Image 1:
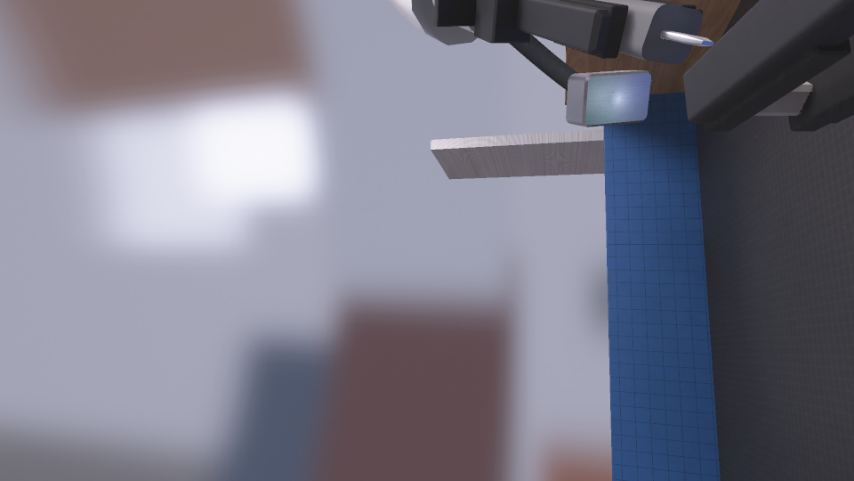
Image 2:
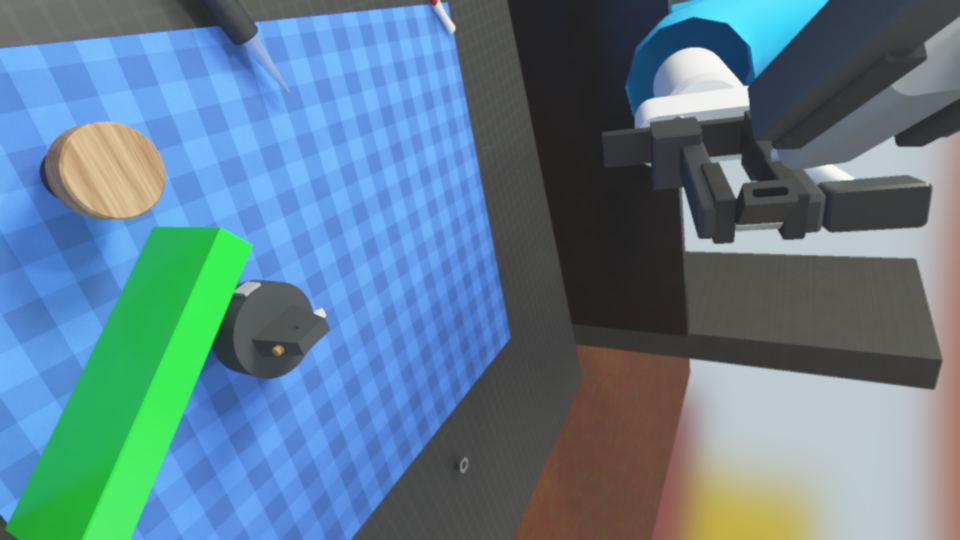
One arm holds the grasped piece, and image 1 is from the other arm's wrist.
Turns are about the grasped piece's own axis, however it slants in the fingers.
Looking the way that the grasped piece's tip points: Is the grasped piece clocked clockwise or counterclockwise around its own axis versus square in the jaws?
Counterclockwise
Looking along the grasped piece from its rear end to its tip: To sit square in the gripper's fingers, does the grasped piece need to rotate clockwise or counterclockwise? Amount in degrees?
Clockwise, 7.9°
